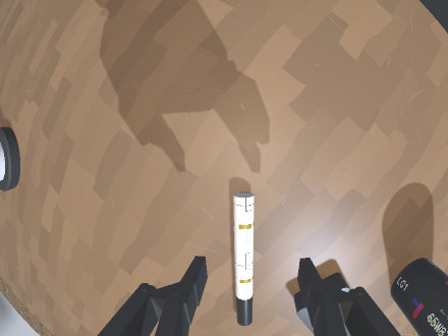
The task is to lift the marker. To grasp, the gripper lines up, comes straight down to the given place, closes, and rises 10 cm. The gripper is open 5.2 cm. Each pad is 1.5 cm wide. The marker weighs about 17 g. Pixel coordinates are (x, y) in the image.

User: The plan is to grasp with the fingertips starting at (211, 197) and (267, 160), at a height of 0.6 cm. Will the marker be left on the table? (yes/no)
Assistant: yes
